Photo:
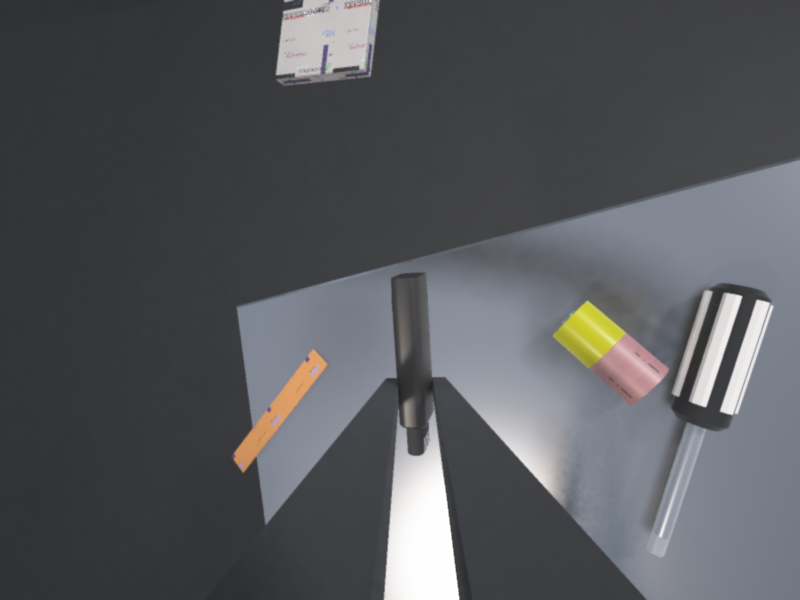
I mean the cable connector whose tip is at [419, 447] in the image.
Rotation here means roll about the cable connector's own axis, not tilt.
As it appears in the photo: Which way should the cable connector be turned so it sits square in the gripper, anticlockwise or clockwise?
Anticlockwise
